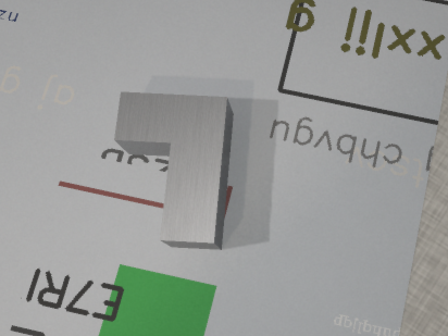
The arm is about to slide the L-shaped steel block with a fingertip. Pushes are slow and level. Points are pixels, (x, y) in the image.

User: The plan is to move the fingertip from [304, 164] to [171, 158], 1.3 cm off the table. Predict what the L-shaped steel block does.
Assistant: It slides along with almost no turn.
